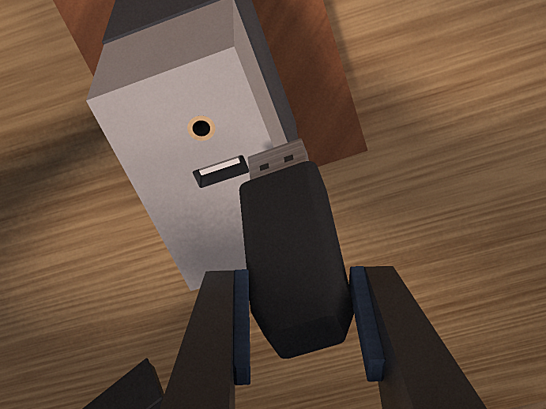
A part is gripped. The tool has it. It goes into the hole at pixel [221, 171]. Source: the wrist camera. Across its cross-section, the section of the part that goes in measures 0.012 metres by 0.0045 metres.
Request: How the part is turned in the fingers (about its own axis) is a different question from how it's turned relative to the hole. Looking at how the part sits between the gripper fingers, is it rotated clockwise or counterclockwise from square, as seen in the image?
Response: Counterclockwise
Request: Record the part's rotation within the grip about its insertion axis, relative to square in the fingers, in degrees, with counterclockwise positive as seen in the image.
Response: +19°
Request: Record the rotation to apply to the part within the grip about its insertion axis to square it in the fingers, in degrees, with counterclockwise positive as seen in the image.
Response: -19°
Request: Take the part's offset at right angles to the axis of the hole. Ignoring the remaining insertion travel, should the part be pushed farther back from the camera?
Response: Yes.
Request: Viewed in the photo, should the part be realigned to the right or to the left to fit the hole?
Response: Left
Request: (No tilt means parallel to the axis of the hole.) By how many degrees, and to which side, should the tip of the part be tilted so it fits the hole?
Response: 2° to the right
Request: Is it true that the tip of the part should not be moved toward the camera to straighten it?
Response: Yes
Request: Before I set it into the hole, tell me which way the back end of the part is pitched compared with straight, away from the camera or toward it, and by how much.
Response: Away from the camera by 5°
